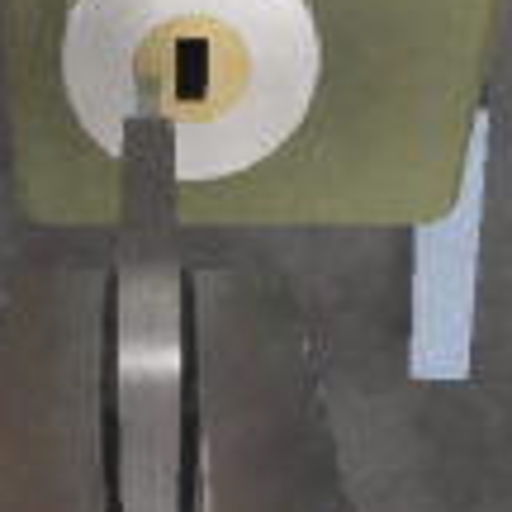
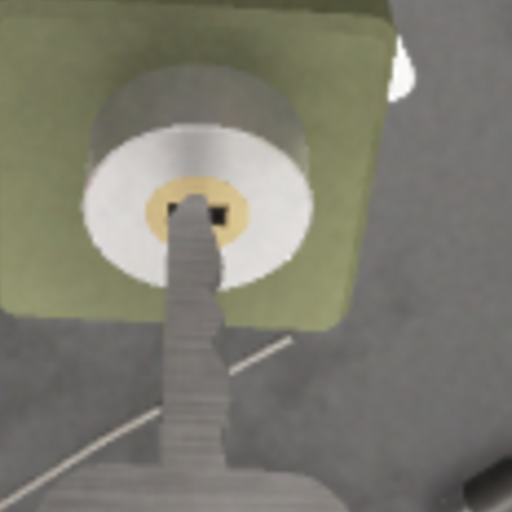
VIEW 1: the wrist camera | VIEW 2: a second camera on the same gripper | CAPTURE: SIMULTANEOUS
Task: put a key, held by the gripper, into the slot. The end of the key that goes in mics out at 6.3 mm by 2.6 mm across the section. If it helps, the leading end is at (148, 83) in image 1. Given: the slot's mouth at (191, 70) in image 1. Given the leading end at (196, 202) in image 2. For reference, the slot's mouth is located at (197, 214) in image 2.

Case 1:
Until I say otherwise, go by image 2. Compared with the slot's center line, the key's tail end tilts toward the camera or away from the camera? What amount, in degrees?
0.0°
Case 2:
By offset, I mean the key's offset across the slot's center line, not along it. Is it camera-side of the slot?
Yes.
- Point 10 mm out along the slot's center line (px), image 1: (194, 116)
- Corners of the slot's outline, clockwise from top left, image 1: (175, 38), (208, 38), (206, 101), (174, 101)
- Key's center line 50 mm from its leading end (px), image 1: (149, 423)
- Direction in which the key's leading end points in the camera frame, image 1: [-0.02, -0.64, 0.77]
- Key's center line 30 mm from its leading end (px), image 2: (195, 504)
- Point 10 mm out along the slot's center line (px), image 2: (197, 295)
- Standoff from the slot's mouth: 2.2 mm
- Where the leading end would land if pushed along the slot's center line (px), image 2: (196, 186)
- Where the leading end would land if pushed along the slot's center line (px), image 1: (148, 74)
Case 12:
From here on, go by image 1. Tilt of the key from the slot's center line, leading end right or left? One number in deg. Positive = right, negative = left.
0.0
